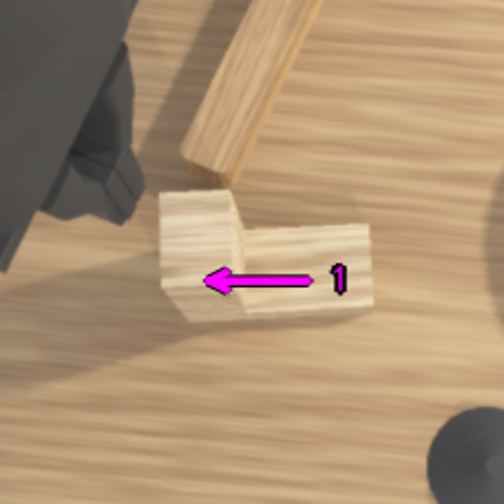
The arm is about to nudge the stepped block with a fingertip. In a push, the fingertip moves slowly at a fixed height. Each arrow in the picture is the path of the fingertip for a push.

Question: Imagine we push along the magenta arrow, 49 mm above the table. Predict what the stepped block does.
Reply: It slides, and turns clockwise by about 30° (seen from above).
